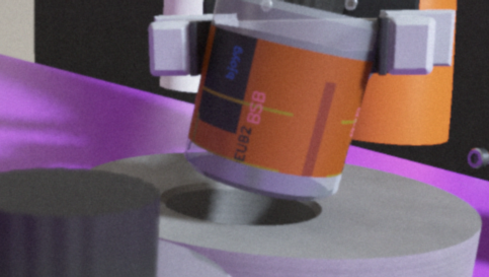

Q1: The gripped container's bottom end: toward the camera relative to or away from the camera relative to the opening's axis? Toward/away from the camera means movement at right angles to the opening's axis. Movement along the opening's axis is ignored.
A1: Toward

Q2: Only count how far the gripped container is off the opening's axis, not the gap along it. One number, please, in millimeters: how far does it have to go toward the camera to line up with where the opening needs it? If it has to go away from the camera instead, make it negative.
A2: -14.5 mm

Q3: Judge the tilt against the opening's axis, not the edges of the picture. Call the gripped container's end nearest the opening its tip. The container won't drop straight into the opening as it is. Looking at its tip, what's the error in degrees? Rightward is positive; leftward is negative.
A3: -9°

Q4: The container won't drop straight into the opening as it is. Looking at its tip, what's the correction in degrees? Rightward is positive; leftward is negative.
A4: +9°

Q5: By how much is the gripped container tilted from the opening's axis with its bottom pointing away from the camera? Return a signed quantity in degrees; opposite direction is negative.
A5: 1

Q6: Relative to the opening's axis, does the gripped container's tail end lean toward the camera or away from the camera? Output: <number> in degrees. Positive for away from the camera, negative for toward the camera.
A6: -1
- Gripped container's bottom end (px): (259, 176)
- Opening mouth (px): (240, 201)
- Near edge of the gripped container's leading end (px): (258, 194)
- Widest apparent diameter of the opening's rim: 150 px
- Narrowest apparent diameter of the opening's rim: 38 px
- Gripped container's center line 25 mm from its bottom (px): (278, 96)
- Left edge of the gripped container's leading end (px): (189, 160)
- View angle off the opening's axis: 75°
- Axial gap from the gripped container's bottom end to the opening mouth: 12.5 mm
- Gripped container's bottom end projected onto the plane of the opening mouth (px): (255, 214)
